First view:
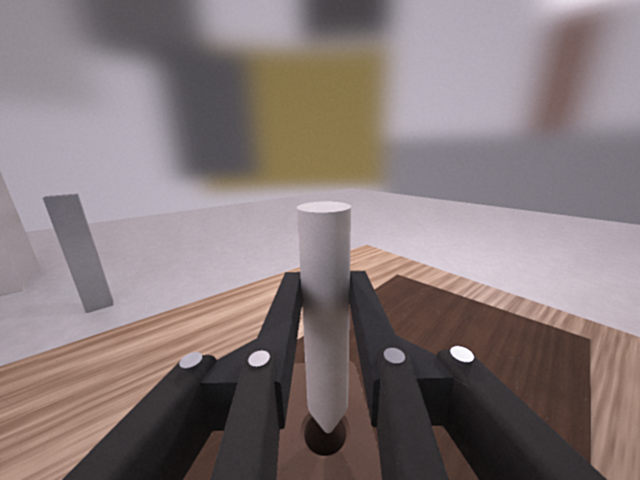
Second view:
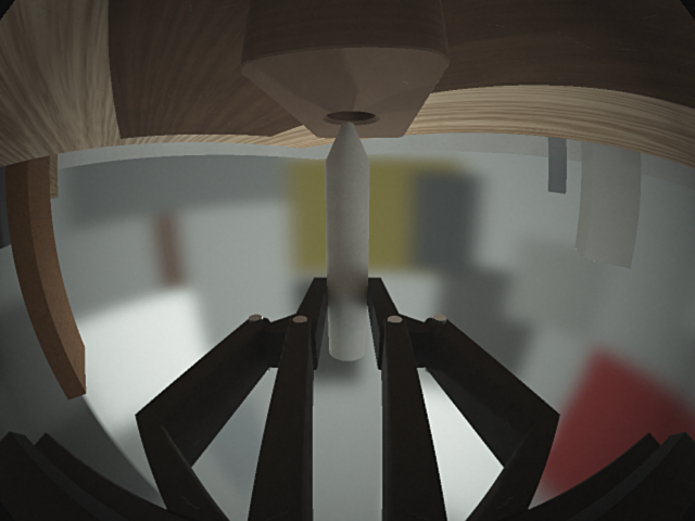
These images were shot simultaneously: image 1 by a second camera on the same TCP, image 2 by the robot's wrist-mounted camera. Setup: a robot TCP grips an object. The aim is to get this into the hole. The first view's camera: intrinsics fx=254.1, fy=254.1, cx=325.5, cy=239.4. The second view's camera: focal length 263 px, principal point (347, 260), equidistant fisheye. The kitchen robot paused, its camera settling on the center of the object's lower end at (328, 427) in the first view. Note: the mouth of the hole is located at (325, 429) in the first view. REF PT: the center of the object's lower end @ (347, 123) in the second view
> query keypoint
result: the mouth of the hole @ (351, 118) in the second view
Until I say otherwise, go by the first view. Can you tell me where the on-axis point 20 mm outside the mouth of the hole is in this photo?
(324, 401)
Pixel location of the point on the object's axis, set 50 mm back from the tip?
(326, 349)
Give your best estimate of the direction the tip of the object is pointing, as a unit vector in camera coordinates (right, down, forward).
[0.02, 0.95, 0.32]
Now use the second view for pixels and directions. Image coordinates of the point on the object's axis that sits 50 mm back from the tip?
(347, 230)
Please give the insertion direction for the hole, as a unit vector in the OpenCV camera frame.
[0.00, -0.96, -0.27]
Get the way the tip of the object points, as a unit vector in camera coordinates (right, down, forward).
[0.00, -0.96, -0.27]
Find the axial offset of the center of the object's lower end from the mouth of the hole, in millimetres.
2 mm
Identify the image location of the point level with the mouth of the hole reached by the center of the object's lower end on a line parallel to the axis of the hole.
(347, 118)
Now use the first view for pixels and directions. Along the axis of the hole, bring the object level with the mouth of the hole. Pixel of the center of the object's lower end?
(328, 431)
